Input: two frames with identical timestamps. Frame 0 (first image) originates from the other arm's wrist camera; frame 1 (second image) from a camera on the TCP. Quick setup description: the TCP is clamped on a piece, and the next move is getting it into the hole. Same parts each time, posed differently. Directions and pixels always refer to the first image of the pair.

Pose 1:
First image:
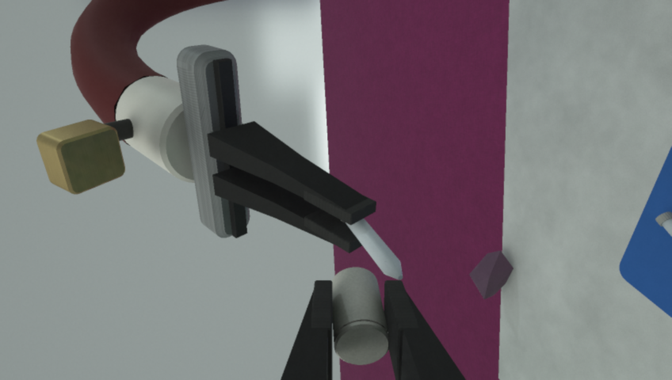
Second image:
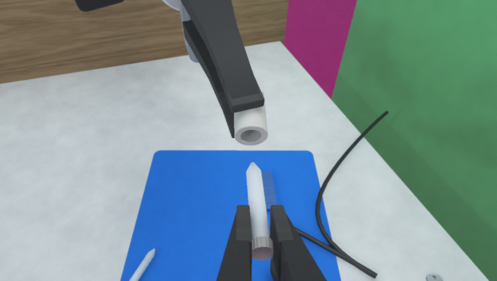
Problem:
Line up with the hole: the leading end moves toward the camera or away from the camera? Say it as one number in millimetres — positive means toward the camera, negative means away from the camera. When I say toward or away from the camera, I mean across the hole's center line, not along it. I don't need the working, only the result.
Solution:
5.7

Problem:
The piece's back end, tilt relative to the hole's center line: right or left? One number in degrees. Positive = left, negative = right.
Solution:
17

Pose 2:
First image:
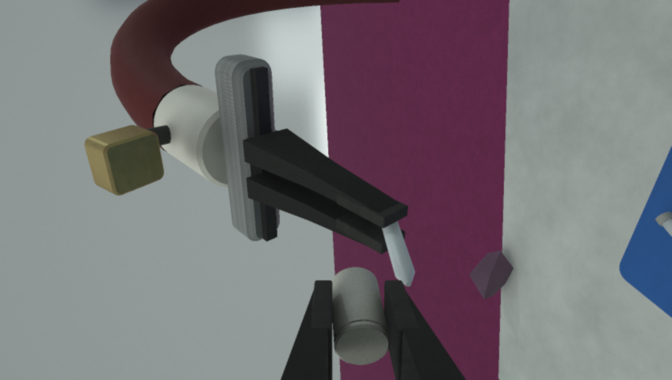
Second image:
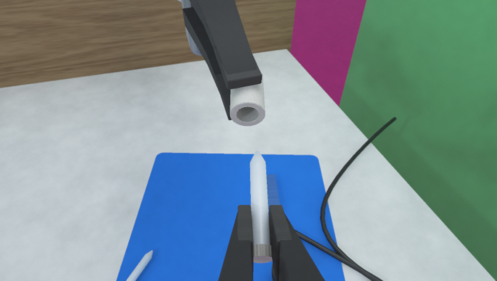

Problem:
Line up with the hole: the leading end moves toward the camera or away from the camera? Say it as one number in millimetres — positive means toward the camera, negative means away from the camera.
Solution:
11.2

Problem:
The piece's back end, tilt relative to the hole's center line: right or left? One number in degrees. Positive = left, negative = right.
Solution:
0

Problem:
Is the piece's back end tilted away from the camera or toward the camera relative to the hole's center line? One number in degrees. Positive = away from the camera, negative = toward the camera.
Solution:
0

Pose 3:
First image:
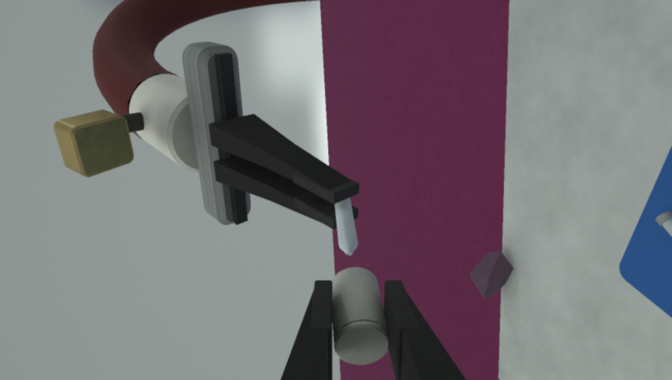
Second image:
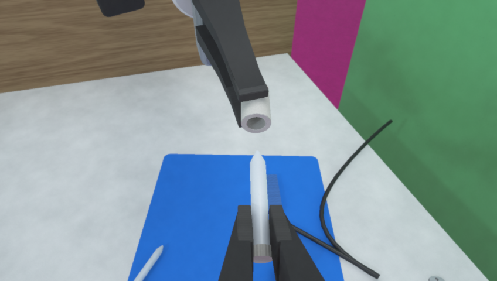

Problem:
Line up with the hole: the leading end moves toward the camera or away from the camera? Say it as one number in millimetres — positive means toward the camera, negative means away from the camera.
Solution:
0.0

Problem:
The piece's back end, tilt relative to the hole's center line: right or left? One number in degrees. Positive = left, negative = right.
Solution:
0

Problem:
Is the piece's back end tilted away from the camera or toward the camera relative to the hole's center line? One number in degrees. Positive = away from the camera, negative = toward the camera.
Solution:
0

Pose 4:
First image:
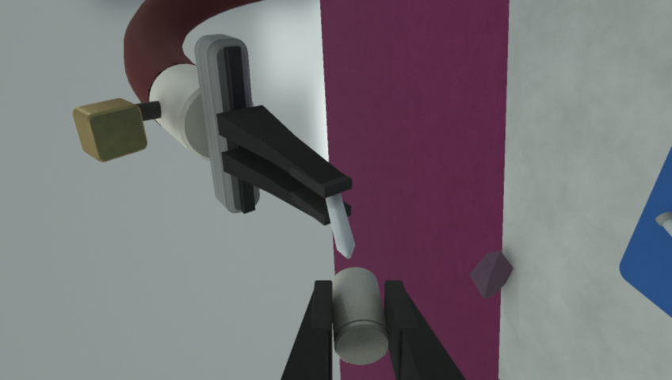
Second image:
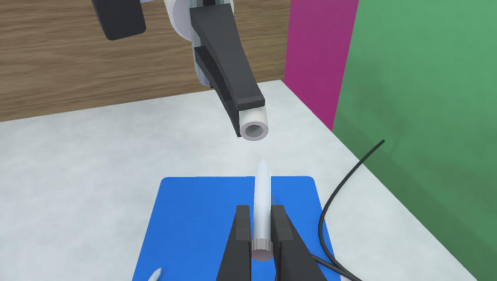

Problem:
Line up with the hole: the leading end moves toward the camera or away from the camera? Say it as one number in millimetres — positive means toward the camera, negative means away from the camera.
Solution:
4.0

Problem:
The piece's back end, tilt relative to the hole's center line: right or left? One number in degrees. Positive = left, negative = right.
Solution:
5

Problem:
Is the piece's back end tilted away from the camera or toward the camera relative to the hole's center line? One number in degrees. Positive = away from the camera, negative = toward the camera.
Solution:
-6
